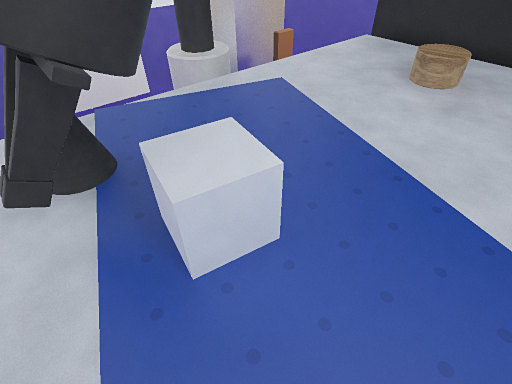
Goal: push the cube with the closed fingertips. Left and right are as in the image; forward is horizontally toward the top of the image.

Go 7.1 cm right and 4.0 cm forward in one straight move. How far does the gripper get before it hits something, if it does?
All the way
